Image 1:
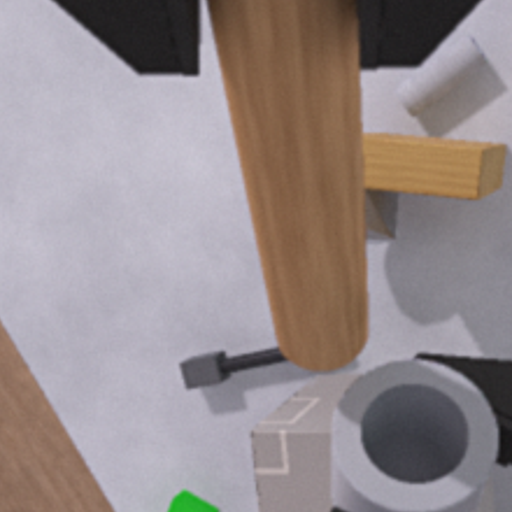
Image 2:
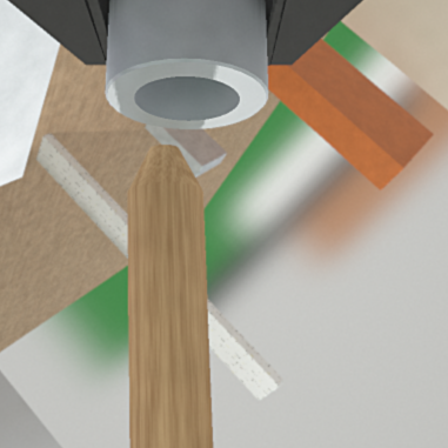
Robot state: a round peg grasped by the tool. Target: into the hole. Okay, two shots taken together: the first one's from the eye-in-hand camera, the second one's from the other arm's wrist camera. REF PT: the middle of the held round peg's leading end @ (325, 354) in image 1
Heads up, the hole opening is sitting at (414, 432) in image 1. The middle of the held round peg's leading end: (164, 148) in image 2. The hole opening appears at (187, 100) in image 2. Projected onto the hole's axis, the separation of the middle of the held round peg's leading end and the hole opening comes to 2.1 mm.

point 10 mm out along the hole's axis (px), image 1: (419, 407)
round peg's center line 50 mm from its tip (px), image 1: (304, 181)
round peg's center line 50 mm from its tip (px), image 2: (170, 399)
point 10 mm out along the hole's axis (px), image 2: (186, 155)
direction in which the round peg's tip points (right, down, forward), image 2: [-0.04, -0.98, 0.20]
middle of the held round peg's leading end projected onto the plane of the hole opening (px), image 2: (164, 139)
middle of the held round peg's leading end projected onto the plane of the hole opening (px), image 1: (325, 360)
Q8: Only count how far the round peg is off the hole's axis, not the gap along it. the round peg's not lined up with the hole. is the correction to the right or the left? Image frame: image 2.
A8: to the right
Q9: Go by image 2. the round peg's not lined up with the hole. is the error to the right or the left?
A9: to the left
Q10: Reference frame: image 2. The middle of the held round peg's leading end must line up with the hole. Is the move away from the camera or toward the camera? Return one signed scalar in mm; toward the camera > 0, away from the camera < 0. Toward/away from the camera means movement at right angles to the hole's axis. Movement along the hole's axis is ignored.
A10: 20
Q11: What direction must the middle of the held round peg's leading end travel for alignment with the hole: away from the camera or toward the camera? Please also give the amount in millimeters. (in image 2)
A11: toward, 20 mm
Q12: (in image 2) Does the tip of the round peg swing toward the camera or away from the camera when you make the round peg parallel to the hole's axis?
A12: away
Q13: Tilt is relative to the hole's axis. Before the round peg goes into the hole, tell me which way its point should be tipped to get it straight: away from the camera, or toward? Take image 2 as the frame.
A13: Away
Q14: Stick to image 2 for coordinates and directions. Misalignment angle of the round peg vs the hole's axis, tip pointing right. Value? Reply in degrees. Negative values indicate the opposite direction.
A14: -2.4
